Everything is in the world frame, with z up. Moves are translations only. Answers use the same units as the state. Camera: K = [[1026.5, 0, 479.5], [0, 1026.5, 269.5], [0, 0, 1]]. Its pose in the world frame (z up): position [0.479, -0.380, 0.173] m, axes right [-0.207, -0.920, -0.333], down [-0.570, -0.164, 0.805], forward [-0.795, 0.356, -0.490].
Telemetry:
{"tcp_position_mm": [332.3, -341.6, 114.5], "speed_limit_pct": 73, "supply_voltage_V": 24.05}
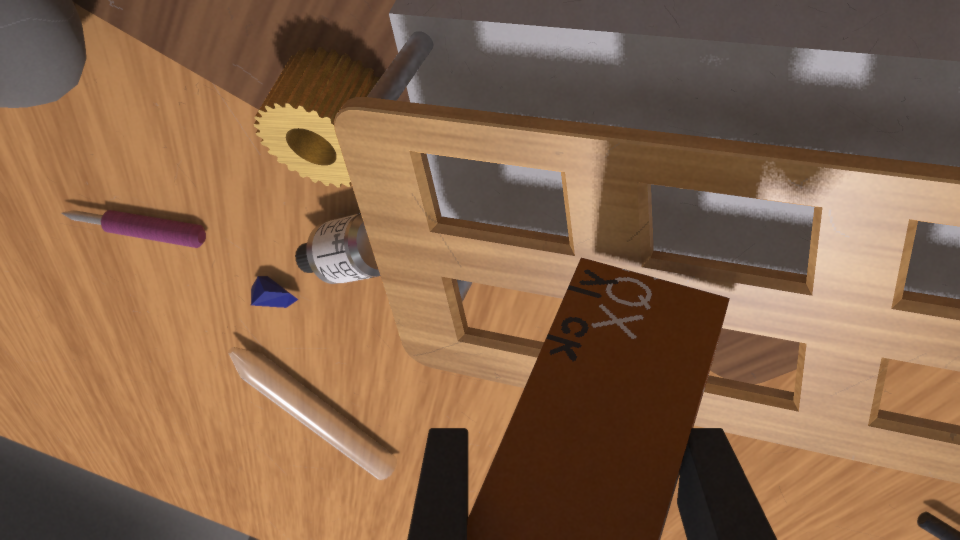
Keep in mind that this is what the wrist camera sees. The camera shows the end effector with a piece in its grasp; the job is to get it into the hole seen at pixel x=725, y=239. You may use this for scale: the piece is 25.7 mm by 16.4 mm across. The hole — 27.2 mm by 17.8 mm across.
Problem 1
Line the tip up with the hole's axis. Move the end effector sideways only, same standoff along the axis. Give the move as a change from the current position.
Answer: [9.9, -11.1, -1.6]
